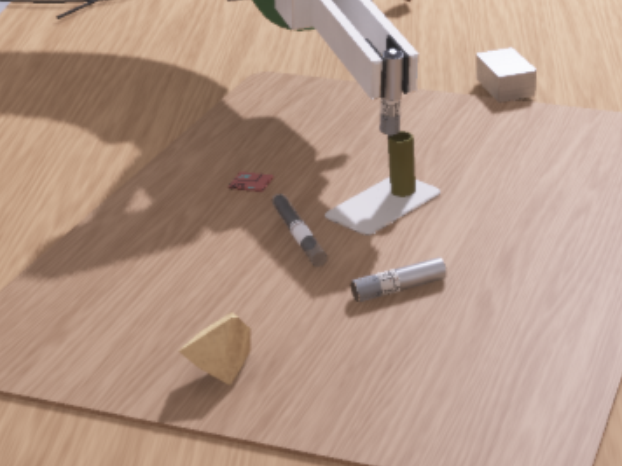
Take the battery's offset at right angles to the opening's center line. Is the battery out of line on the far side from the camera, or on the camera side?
On the far side from the camera, 3 mm.
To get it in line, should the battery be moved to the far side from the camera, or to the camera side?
To the camera side, 3 mm.
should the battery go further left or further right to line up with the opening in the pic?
further right
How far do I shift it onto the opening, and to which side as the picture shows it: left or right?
5 mm to the right
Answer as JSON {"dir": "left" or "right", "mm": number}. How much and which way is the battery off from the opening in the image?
{"dir": "left", "mm": 5}
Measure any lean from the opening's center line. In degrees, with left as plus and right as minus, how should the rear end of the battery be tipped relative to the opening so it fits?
+4.8°
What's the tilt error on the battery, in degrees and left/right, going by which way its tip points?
4.8° left
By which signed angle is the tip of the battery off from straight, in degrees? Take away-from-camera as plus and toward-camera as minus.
+6.4°
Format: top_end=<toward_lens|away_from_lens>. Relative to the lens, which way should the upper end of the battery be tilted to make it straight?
top_end=away_from_lens
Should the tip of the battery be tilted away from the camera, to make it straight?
No
